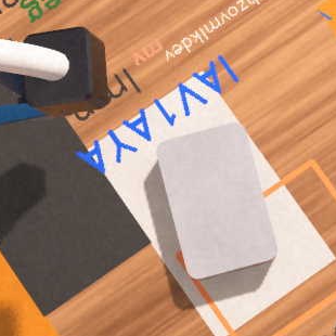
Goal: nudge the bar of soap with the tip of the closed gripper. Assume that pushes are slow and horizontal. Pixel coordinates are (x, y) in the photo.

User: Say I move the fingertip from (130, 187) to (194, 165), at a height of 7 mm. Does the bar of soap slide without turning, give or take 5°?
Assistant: No.

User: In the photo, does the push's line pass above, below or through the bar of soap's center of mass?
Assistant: Above it

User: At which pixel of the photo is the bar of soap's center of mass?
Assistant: (217, 202)

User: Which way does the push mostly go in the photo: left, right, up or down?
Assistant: right
